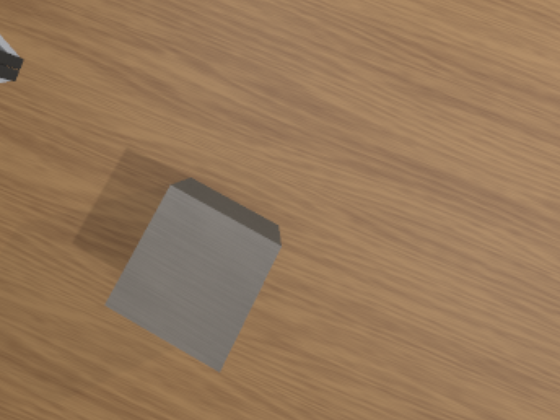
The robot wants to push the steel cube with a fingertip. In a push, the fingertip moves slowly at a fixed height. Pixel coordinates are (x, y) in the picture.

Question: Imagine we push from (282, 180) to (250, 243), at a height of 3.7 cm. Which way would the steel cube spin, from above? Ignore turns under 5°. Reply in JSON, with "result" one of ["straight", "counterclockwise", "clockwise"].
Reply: {"result": "clockwise"}
